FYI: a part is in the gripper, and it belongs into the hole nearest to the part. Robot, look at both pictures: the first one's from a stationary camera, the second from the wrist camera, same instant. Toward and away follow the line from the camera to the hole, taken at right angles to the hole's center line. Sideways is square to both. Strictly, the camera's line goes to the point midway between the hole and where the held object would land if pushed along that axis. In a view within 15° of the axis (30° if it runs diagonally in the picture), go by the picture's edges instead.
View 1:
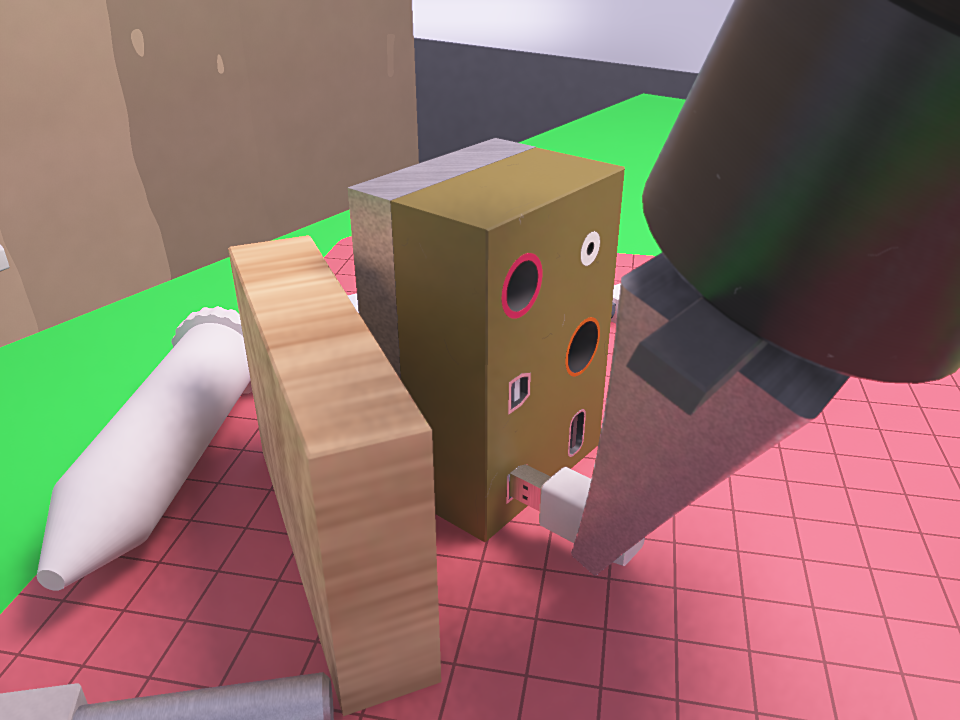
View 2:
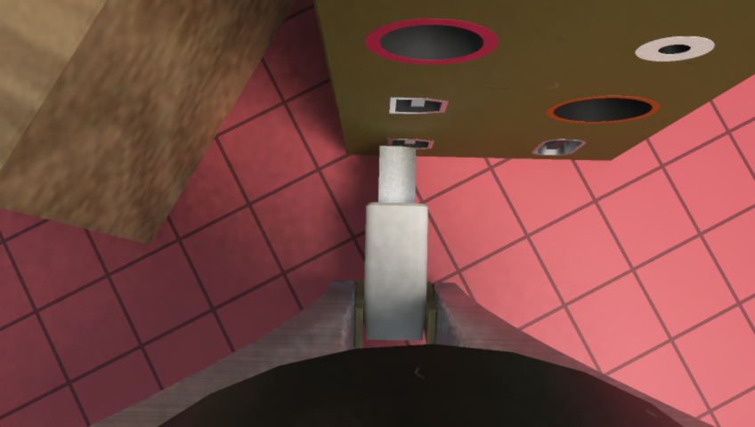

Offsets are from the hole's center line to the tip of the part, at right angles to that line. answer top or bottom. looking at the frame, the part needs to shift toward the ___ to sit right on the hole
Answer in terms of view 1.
bottom
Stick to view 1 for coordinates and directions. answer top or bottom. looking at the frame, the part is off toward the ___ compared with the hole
top
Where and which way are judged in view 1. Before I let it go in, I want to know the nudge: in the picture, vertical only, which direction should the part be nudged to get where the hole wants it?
Down
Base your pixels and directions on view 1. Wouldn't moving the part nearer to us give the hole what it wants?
No
